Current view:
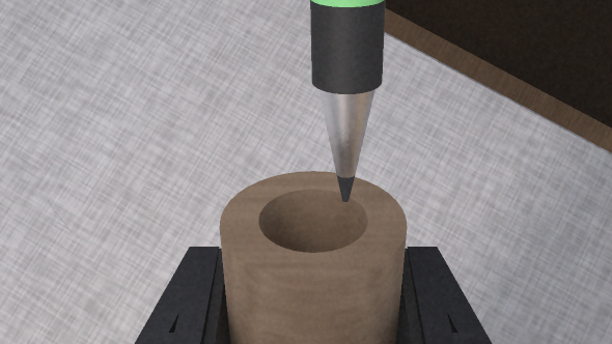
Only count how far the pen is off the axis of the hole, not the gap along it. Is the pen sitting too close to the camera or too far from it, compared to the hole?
Too close
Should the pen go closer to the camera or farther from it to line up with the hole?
Farther
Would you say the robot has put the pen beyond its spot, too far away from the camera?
No
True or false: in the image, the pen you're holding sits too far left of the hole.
False
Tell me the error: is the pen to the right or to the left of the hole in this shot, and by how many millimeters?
To the right, 4.0 millimeters
